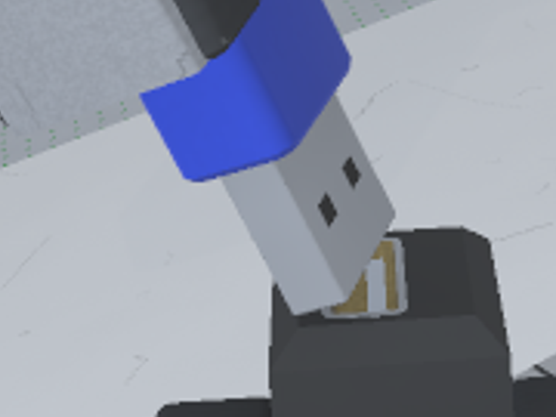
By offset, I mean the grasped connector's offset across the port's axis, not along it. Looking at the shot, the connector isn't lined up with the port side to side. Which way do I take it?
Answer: Right
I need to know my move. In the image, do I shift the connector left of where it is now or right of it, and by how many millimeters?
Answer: Right of it, 1 mm
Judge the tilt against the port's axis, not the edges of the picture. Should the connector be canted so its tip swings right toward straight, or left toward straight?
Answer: Left
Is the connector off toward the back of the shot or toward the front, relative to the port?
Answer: Toward the front
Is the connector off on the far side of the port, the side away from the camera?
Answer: No
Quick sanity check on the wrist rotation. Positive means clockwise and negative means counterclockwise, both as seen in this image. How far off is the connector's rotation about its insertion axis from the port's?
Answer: 21°
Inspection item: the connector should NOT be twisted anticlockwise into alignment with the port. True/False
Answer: False
